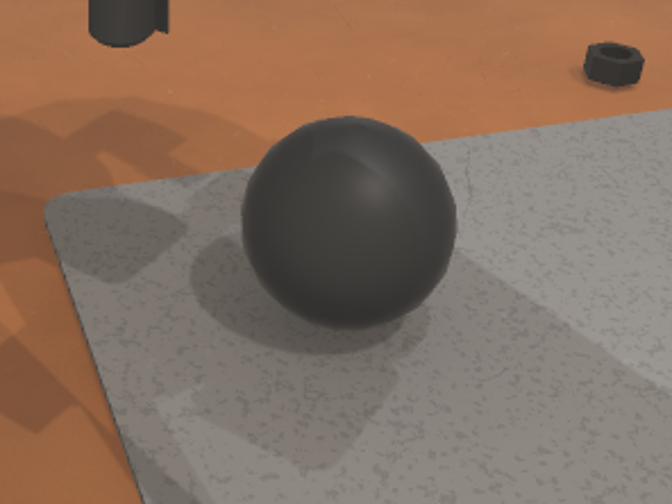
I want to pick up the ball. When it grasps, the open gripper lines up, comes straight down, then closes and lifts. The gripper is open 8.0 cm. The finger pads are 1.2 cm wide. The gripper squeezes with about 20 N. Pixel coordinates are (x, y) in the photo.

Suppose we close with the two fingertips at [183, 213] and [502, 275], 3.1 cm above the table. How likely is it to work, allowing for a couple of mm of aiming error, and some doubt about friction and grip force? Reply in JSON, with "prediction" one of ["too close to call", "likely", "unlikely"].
{"prediction": "too close to call"}
